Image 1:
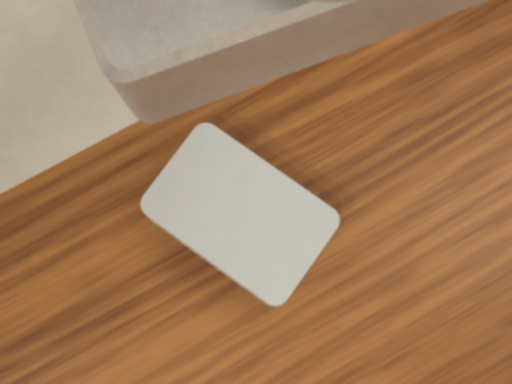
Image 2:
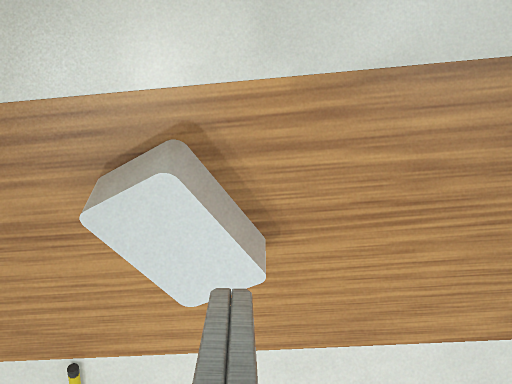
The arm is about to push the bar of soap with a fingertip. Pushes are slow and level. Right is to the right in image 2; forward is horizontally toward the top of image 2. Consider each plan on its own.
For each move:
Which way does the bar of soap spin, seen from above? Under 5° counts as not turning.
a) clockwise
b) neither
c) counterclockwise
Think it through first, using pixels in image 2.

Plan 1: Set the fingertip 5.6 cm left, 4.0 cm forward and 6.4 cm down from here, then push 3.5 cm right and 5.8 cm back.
Center of mass: [183, 232]
Path: [83, 77] to [194, 197]
Looking along the push, its line passes 2.0 cm left of the center of mass.
Pushing on the left turns it clockwise.
Answer: a

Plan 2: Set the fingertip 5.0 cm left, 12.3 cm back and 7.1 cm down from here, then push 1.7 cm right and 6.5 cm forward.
Center of mass: [183, 232]
Path: [167, 313] to [180, 245]
The line of the push goes through the center of mass.
The fingertip meets that side 45° from head-on, so it slides along it, and the force ends up right of the center of mass.
That turns it counterclockwise.
Answer: c

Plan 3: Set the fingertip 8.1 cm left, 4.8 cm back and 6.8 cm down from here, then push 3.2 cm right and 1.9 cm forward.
Center of mass: [183, 232]
Path: [86, 236] to [141, 209]
Looking along the push, its line passes 2.1 cm left of the center of mass.
Pushing on the left turns it clockwise.
Answer: a
